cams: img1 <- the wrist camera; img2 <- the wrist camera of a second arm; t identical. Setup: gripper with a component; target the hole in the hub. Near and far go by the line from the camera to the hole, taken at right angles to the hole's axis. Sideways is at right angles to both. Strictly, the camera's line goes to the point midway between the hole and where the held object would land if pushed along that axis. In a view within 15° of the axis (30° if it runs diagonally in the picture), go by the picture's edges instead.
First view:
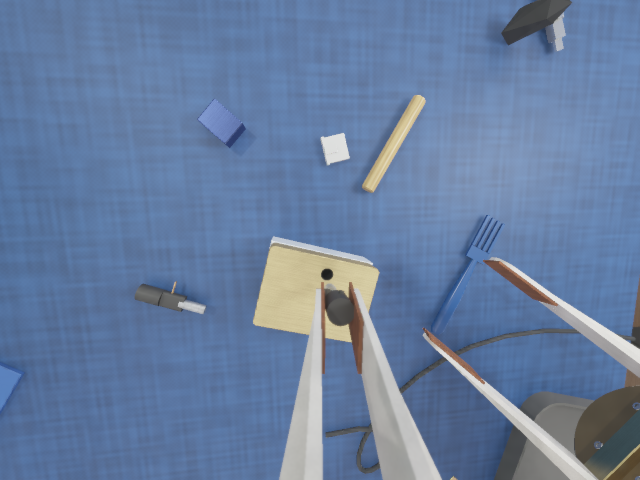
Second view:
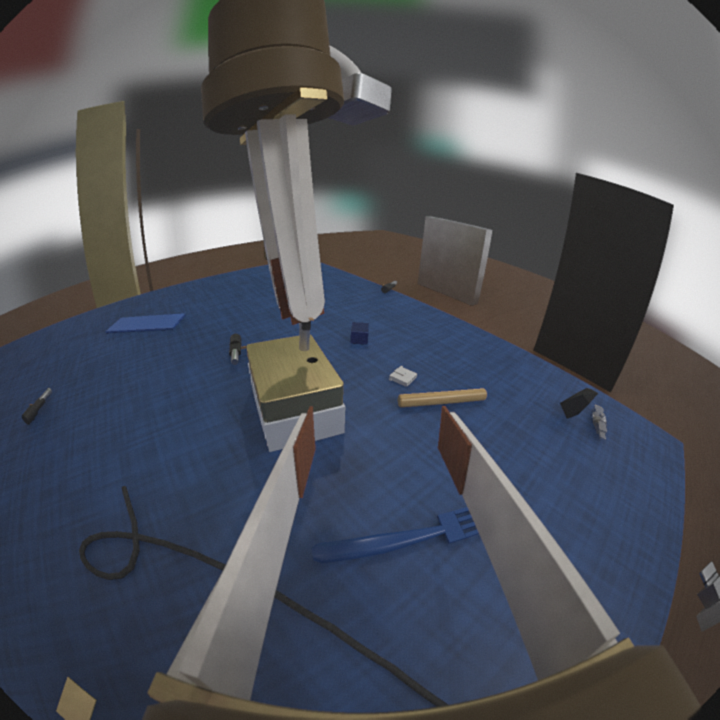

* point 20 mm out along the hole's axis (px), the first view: (332, 283)
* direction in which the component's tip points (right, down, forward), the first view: [-0.07, -0.03, 1.00]
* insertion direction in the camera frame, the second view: [-0.06, 0.85, 0.53]
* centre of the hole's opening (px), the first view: (327, 274)
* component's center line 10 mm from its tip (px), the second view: (304, 335)
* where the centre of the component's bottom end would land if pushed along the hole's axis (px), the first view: (327, 283)

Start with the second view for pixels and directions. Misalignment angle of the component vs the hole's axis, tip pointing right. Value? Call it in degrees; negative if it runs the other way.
-3

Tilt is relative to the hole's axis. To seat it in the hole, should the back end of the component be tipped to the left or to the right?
left
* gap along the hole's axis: 11 mm
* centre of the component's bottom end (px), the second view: (304, 349)

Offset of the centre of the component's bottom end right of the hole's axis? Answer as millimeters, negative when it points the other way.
-5
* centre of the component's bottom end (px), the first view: (329, 288)

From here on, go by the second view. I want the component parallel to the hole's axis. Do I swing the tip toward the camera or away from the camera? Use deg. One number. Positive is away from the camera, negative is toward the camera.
+5

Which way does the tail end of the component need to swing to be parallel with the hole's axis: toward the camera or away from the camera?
toward

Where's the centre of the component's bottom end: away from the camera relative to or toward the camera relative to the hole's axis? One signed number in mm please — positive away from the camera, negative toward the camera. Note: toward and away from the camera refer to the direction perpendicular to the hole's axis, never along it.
-3

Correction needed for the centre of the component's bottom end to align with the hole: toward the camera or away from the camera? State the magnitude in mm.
3 mm away
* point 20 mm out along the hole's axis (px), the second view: (311, 334)
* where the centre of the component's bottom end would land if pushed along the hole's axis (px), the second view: (304, 362)
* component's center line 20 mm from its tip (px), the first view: (333, 296)
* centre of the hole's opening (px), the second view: (312, 360)
